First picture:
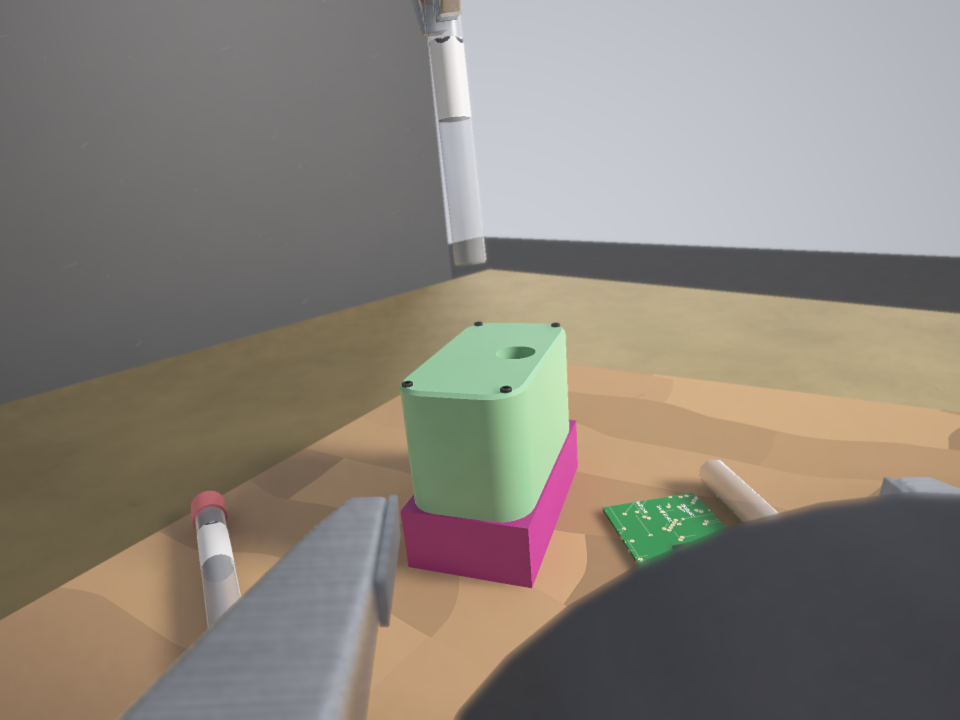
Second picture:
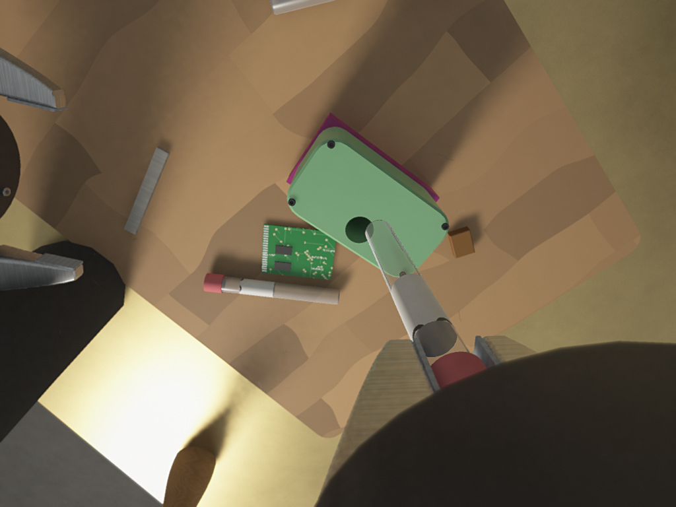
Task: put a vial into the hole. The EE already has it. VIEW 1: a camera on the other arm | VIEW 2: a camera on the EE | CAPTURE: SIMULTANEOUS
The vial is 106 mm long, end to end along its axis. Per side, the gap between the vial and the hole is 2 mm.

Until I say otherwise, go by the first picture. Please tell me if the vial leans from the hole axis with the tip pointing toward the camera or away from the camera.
toward
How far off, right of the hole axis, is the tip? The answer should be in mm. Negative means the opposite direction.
-14.9
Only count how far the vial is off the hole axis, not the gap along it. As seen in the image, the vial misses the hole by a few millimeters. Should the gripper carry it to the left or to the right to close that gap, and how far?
To the right, 14.9 mm
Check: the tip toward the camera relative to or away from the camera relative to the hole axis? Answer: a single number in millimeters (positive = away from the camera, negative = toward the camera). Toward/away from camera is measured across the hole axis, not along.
+2.1
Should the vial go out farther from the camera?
No
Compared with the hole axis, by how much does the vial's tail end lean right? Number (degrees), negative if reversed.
-1
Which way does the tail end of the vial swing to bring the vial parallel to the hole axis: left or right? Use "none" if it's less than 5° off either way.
none
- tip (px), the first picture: (470, 263)
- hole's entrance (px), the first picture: (515, 352)
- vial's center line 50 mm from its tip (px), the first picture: (455, 126)
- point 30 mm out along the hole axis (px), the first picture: (510, 278)
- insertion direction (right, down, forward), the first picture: [0.09, 0.94, 0.32]
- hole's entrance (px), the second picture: (359, 230)
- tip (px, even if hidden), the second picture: (378, 231)
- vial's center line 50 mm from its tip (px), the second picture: (407, 286)
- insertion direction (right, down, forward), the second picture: [0.00, -0.42, 0.91]
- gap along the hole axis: 36.8 mm
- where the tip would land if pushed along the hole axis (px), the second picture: (371, 206)
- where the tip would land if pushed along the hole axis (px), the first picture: (478, 353)
